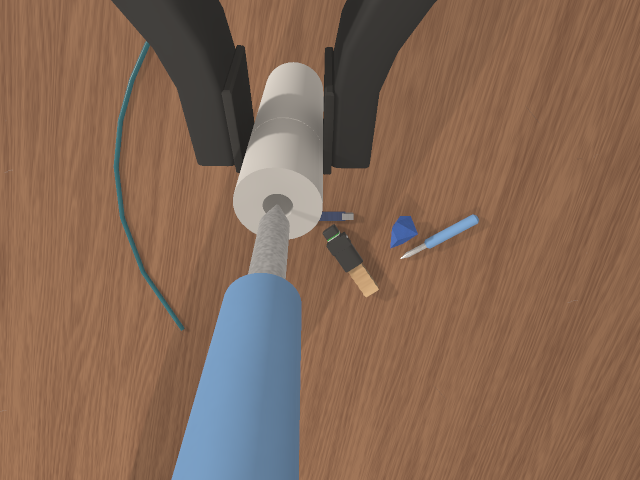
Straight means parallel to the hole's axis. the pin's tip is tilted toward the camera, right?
no
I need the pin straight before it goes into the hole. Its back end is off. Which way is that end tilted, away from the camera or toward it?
Toward the camera.
